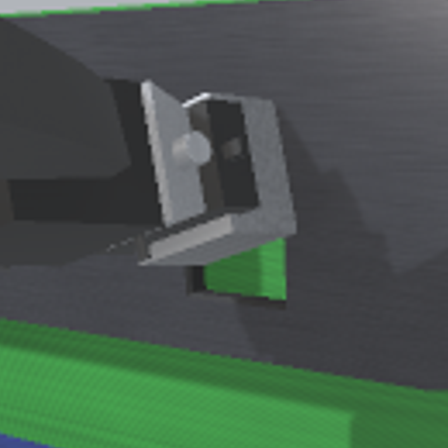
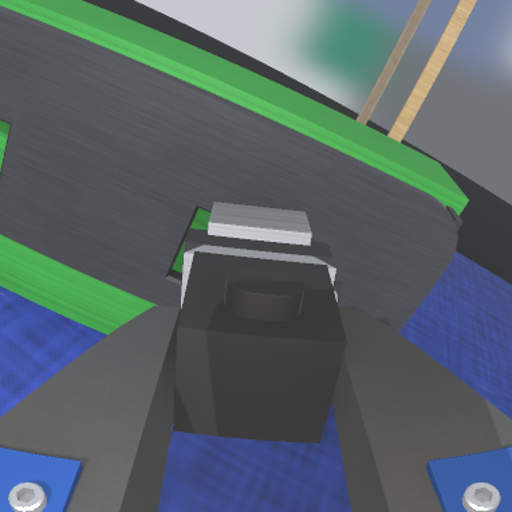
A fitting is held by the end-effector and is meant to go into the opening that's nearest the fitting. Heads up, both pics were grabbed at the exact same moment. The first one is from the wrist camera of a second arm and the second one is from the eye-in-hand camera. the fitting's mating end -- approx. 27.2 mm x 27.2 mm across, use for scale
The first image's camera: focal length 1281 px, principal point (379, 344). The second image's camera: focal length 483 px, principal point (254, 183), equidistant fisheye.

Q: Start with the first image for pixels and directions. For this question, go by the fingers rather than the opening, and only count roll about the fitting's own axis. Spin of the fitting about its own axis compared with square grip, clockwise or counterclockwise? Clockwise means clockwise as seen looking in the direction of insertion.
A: clockwise
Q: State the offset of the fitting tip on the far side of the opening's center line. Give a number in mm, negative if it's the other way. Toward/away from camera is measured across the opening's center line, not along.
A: -8
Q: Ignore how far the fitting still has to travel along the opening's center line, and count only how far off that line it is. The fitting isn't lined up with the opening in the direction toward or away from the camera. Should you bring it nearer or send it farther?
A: Farther
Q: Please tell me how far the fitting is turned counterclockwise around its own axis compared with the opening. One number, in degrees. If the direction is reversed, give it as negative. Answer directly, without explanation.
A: 17.9
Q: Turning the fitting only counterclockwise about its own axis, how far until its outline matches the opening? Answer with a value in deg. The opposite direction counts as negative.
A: -17.9
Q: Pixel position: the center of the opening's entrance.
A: (231, 234)
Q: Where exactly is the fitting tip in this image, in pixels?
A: (241, 185)
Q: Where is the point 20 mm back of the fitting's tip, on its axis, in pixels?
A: (167, 181)
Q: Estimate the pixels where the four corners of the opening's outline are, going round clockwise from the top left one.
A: (181, 165), (276, 170), (283, 305), (189, 293)
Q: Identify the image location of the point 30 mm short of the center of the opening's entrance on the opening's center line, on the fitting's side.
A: (122, 253)
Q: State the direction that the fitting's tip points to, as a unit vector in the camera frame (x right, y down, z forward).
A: [0.63, -0.05, 0.78]
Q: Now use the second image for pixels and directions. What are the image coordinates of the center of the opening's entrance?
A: (223, 261)
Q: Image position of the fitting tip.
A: (254, 247)
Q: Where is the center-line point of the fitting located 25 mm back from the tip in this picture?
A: (254, 285)
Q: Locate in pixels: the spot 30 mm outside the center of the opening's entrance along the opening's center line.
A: (212, 322)
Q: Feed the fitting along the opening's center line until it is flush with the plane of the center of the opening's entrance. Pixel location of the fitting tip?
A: (254, 242)
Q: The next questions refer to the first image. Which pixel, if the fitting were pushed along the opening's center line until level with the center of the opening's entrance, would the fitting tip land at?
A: (250, 184)
